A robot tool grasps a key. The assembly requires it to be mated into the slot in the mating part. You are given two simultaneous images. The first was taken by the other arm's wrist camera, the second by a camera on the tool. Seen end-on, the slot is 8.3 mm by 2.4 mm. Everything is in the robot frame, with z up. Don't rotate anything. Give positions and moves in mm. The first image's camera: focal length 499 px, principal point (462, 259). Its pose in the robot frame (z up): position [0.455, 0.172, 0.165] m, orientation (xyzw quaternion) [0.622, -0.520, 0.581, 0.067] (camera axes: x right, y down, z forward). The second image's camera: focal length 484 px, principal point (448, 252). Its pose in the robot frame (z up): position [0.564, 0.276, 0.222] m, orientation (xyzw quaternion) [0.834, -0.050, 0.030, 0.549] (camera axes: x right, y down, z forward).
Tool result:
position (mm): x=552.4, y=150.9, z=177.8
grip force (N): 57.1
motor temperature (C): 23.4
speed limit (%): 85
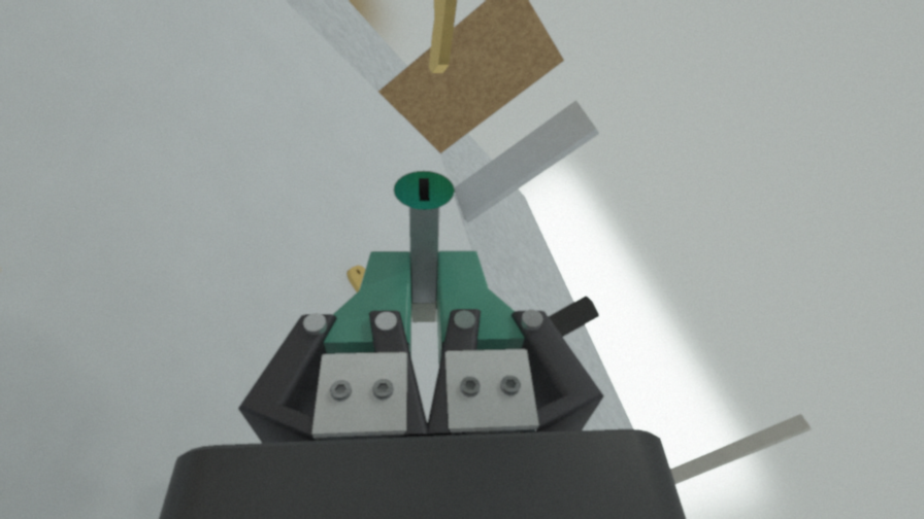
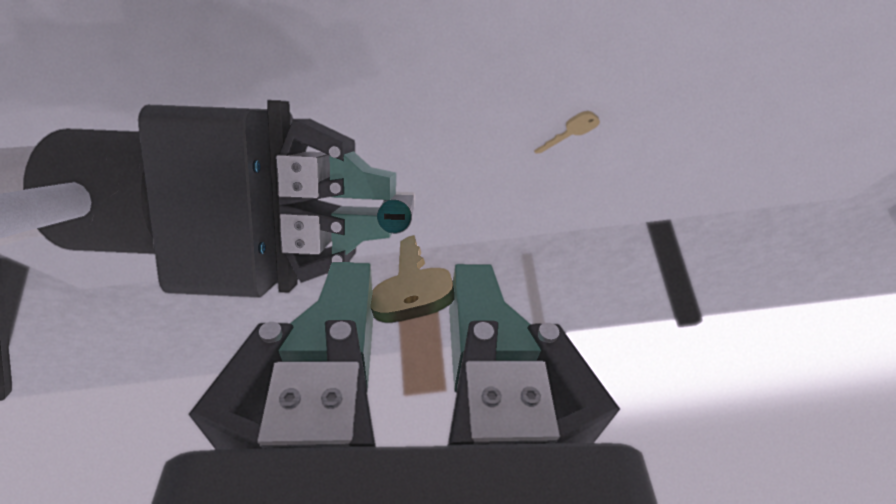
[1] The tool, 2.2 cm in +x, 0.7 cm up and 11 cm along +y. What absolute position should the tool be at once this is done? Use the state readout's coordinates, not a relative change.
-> x=574.4, y=260.9, z=184.8
